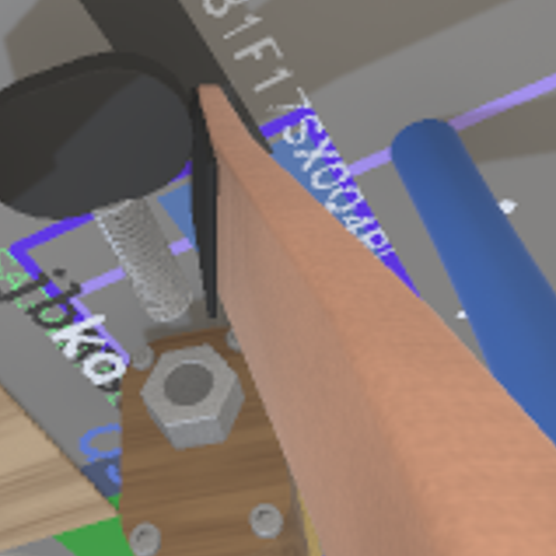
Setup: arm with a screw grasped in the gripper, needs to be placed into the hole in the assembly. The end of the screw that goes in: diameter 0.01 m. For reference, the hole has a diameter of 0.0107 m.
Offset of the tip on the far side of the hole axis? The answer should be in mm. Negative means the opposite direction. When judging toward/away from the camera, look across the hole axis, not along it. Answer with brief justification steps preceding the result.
Tip at [169, 301], hole at [187, 382]
Gap along the axis ≈ 27.4 mm
Pushed straight in, it lands at [201, 389]
Its miss has a component of 12.2 px toward the camera
Scale that way ≈ 3.94 px/mm
Offset = 12.2 / 3.94 = 3.1 mm
Answer: -3.1
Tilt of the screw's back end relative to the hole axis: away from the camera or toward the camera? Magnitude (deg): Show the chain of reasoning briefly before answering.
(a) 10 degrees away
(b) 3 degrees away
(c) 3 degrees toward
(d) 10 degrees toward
If it were straight, the screw would be seen about 44° from end-on
It's seen about 47° from end-on
Its back end leans 47 - 44 = 3° away from the camera, so its tip points toward the camera
Answer: b
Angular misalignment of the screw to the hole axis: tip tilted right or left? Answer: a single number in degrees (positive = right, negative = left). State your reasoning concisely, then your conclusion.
Tip at [169, 301]
50 mm back along its center line: [62, 98]
If it were straight, that would be at [92, 92]
The difference has a component of 30.6 px left
At about 6.14 px/mm, that's 30.6 / 6.14 = 5.0 mm
Its back end leans asin(5.0 / 50) = 6° that way, so its tip points right
Answer: +6
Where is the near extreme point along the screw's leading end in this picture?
[175, 318]
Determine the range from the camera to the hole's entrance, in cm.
18.1 cm
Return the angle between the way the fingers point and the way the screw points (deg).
76 degrees
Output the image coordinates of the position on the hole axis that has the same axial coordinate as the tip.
[154, 295]
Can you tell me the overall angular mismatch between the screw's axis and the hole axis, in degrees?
6 degrees
